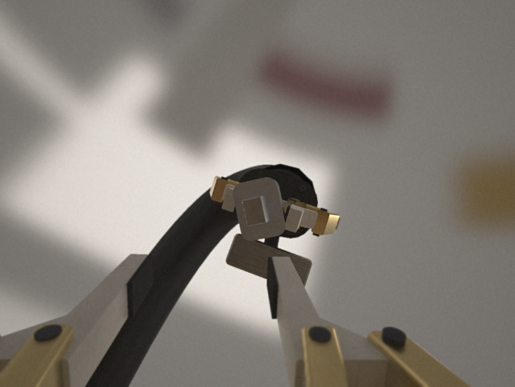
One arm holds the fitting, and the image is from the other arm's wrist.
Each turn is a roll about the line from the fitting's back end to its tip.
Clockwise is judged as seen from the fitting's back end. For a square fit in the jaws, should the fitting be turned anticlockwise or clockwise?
Anticlockwise
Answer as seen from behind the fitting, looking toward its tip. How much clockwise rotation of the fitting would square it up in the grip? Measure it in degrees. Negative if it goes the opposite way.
-30
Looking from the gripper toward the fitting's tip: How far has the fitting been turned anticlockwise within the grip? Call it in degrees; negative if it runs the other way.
-30
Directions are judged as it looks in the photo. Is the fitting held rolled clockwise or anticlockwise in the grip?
Anticlockwise
